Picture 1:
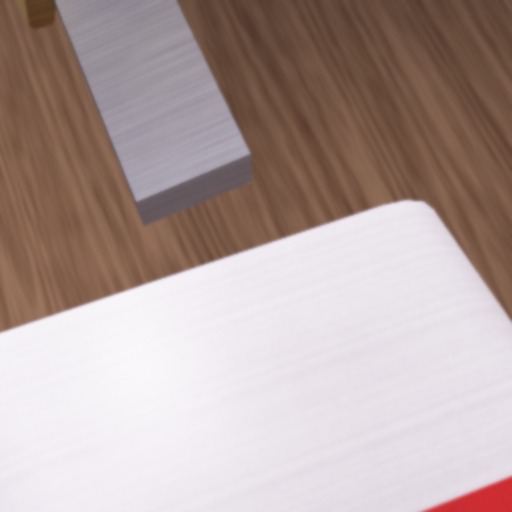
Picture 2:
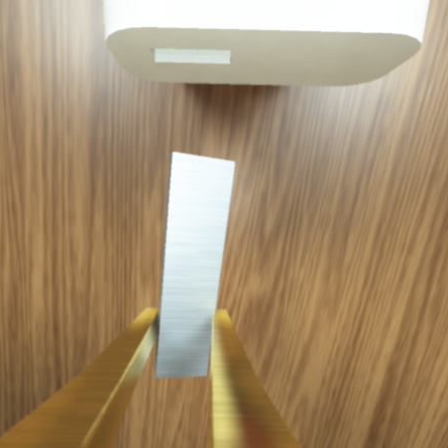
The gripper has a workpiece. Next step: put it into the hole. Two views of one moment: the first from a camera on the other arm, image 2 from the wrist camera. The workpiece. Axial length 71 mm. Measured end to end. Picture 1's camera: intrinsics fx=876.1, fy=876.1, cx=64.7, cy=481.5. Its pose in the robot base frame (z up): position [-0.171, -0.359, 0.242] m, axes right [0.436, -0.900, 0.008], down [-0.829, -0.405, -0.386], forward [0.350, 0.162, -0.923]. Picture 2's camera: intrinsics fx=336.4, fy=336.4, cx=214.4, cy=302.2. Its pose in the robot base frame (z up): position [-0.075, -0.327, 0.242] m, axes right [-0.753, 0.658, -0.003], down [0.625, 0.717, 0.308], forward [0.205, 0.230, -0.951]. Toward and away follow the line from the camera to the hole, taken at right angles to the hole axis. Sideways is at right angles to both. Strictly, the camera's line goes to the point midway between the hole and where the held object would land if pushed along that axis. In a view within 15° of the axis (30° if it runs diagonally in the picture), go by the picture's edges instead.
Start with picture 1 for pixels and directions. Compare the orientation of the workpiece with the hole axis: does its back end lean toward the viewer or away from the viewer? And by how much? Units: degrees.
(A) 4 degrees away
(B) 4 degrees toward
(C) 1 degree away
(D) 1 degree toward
A
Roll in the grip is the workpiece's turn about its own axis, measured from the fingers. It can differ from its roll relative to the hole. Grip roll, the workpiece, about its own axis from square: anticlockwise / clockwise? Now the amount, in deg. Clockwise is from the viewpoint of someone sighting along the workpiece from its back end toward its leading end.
16 degrees clockwise
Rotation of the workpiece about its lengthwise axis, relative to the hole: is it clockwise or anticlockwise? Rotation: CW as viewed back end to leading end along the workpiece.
Clockwise
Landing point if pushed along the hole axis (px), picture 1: [267, 316]
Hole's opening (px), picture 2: [191, 56]
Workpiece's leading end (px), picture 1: [195, 191]
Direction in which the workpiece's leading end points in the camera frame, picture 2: [0.12, -0.94, -0.32]
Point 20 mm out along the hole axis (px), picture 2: [191, 140]
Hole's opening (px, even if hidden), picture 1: [289, 301]
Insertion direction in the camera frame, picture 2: [0.02, -0.95, -0.31]
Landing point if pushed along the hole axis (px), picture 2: [203, 59]
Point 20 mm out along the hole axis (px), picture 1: [227, 197]
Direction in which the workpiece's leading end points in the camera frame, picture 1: [0.27, 0.88, -0.39]
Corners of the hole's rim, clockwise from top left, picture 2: [149, 48], [231, 50], [230, 63], [155, 61]
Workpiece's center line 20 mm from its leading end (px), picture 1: [154, 98]
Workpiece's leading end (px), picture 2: [202, 157]
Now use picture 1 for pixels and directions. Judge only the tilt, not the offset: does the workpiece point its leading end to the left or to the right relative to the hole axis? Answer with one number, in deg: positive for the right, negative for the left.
-5
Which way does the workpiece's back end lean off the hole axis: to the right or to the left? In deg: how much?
5 degrees right
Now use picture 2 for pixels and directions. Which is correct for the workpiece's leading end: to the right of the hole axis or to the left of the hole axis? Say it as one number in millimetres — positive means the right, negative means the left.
3.1
